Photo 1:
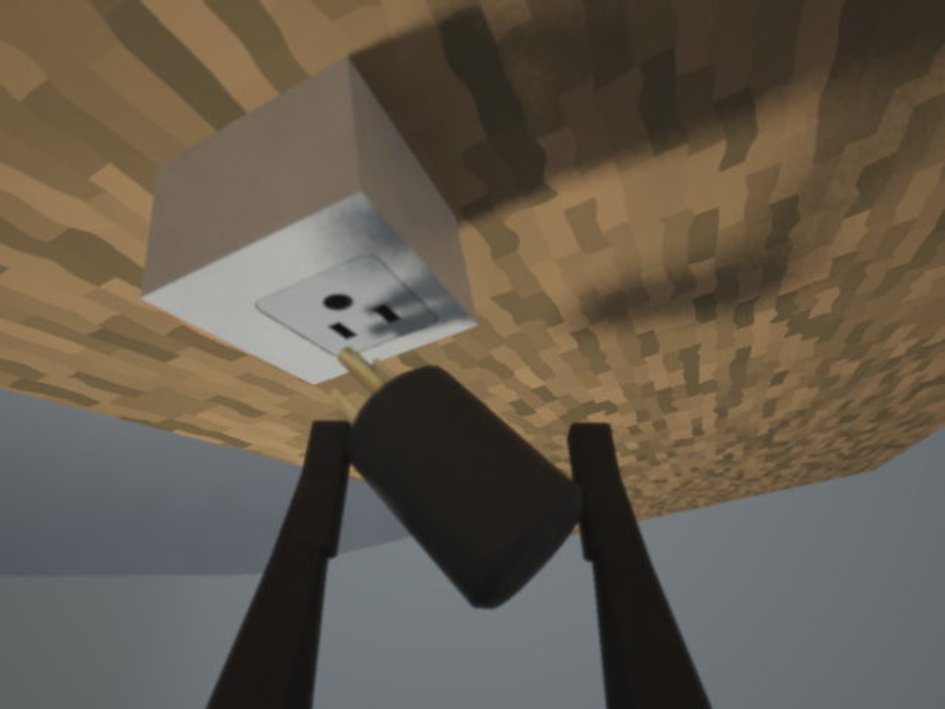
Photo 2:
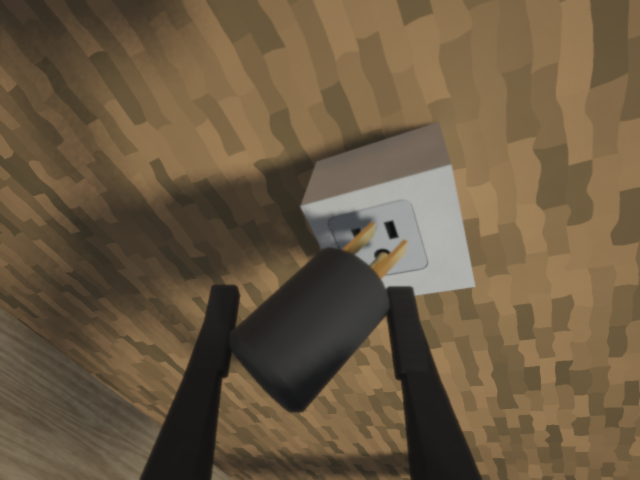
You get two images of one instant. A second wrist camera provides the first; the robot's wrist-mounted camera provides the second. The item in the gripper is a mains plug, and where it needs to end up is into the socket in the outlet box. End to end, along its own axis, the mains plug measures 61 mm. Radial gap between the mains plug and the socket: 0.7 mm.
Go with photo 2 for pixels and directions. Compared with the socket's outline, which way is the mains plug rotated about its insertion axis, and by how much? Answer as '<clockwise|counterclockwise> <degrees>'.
clockwise 23
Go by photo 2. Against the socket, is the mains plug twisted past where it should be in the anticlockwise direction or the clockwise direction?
clockwise
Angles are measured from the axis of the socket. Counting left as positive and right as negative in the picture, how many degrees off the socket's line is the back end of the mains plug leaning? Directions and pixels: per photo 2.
34°
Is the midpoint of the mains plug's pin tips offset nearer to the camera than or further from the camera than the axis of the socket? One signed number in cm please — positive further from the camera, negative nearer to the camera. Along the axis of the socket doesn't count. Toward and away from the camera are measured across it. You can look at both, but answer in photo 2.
-0.7
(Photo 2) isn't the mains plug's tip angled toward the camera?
yes
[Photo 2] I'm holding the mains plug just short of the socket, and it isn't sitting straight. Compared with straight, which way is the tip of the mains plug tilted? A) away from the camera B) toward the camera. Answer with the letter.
B
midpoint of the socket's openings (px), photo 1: (352, 313)
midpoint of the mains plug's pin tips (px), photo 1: (351, 368)
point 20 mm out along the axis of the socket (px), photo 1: (359, 390)
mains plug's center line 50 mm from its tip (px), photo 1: (496, 515)
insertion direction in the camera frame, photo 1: [-0.16, -0.89, 0.43]
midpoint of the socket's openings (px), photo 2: (378, 243)
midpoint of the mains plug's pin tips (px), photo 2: (387, 246)
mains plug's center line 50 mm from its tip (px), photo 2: (287, 349)
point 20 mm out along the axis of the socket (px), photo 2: (376, 280)
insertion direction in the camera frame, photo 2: [0.18, -0.63, 0.75]
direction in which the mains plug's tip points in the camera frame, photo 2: [0.68, -0.60, 0.42]
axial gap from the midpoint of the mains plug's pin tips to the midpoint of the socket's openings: 1.0 cm
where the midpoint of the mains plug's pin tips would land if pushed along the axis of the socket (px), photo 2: (388, 228)
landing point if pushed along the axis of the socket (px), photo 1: (348, 331)
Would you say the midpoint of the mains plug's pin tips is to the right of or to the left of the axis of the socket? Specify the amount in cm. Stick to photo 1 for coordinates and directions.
left, 0.1 cm
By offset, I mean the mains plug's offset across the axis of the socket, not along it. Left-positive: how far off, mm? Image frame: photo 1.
1 mm
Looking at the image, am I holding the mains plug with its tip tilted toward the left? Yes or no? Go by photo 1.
Yes
